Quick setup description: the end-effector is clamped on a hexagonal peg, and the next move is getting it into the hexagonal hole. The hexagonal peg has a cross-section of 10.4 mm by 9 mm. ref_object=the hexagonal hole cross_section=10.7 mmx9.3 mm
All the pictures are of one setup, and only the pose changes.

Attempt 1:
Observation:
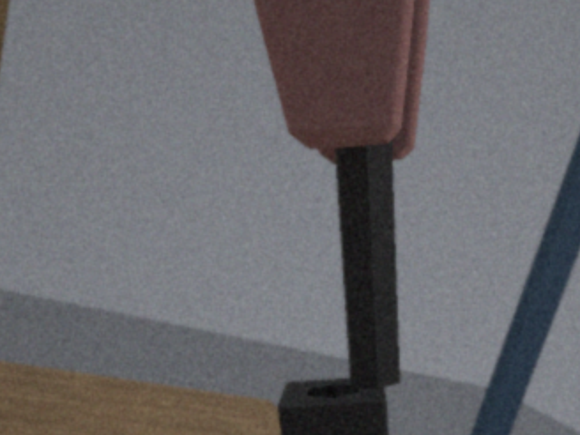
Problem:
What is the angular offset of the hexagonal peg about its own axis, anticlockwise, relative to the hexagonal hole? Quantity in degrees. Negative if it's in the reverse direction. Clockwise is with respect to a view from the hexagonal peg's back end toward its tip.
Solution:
5

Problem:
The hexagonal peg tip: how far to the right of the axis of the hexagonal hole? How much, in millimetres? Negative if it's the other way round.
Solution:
8

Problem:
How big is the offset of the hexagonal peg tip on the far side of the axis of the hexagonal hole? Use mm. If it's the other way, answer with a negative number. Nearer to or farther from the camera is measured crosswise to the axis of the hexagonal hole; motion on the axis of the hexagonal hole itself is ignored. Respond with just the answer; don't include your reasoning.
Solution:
3

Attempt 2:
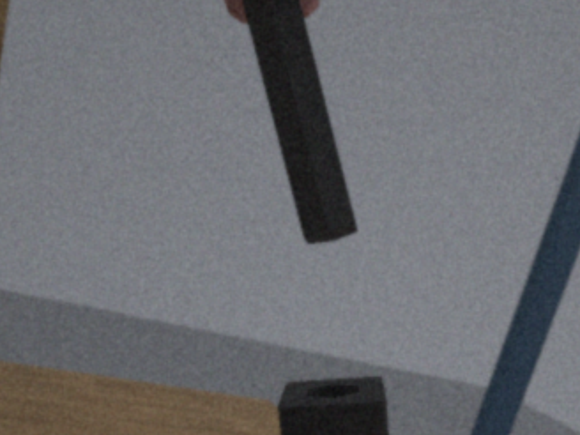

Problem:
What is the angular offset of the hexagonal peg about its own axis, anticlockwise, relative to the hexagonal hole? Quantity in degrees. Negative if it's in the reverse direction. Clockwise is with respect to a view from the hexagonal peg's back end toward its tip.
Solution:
-3

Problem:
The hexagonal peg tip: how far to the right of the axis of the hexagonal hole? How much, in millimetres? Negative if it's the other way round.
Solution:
2

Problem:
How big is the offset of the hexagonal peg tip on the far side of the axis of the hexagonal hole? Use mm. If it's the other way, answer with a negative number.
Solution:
-1

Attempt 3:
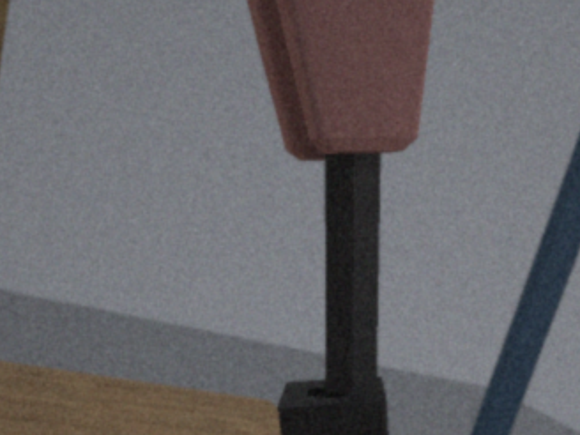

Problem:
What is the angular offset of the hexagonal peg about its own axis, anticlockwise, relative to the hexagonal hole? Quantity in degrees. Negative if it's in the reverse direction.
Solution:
3

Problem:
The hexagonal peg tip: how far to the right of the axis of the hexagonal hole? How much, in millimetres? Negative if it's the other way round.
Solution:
3

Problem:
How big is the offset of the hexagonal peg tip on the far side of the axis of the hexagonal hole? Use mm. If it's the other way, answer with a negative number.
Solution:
-2

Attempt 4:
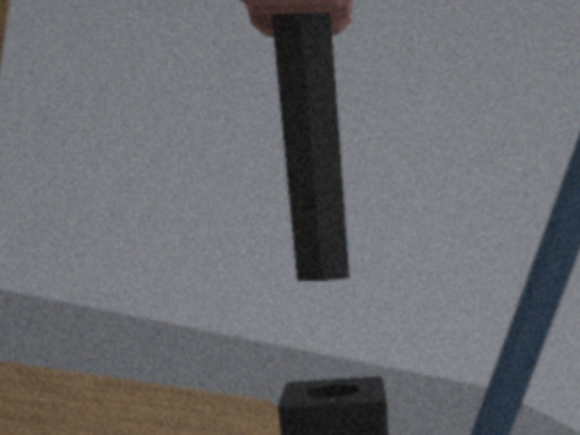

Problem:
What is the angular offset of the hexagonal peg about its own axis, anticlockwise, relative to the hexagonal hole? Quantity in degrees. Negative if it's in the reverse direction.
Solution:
0

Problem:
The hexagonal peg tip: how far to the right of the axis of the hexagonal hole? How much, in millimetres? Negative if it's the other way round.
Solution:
0

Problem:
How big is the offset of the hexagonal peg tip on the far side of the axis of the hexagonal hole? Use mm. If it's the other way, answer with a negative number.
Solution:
0

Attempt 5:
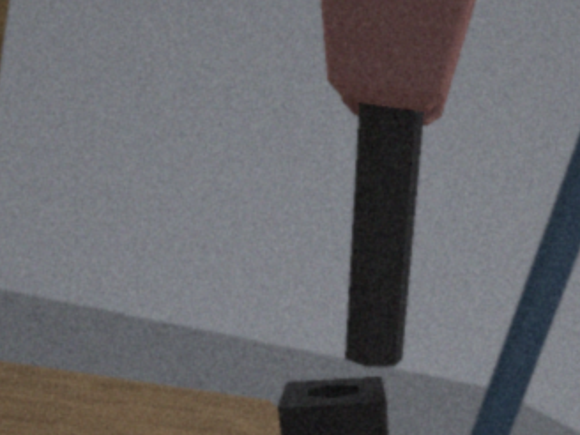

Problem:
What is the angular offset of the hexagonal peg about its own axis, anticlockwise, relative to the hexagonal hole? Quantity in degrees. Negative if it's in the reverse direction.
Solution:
-19

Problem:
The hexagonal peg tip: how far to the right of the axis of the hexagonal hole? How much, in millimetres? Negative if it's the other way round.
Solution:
8

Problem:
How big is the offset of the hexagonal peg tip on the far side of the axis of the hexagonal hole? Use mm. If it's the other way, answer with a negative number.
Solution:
-4

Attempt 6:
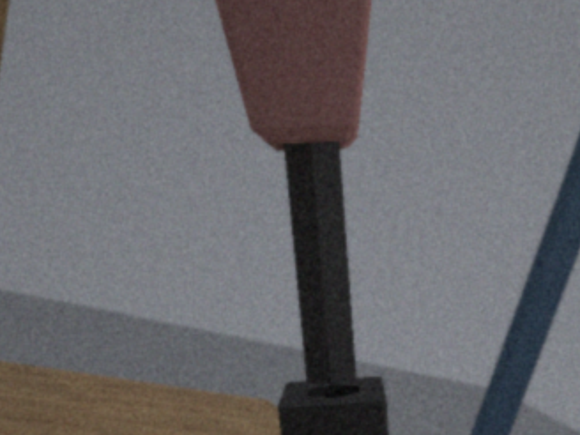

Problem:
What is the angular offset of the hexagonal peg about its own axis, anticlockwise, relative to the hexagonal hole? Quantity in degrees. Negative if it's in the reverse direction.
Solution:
0

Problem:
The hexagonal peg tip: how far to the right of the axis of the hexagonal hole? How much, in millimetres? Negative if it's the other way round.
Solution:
0

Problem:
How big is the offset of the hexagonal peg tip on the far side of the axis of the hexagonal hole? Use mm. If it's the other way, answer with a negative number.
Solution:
0

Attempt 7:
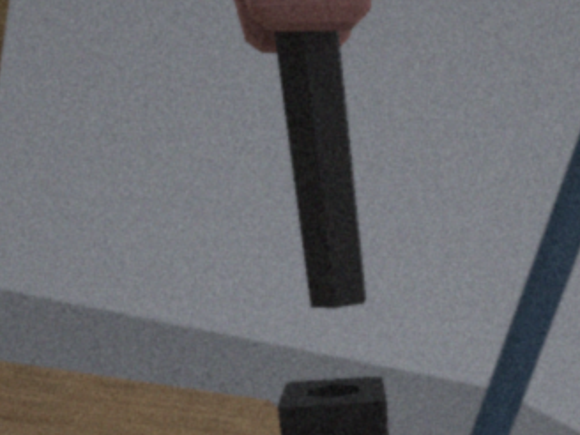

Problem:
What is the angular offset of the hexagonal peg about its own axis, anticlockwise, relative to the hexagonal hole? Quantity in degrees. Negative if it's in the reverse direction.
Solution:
-5

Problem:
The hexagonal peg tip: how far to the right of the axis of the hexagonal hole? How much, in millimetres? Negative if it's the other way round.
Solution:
2

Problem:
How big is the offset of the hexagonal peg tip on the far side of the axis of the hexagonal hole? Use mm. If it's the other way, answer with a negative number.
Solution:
-5

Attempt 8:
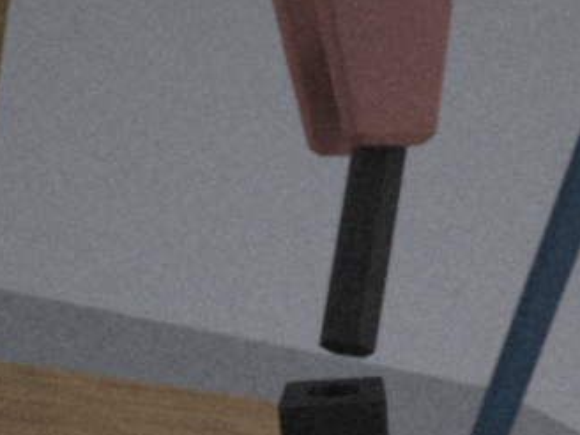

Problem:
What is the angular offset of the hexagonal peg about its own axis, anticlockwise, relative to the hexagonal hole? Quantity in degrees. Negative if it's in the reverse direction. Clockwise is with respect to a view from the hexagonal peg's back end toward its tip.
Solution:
20

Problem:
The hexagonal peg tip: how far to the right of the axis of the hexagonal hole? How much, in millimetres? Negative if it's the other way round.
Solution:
3
